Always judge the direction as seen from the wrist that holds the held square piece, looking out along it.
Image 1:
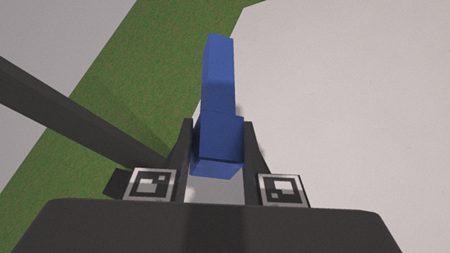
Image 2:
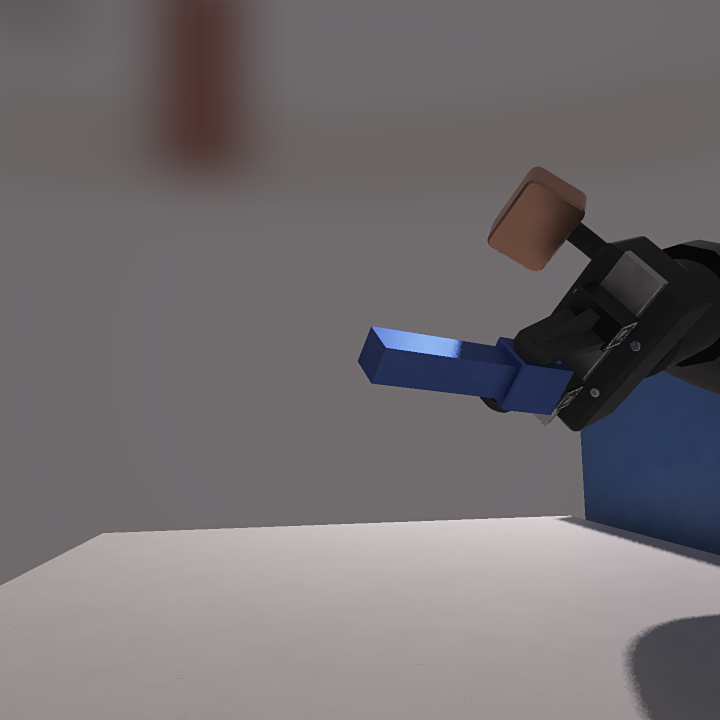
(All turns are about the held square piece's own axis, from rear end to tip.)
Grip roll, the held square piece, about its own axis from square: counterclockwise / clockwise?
clockwise
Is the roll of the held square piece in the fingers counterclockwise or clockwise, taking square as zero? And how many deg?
clockwise, 14°
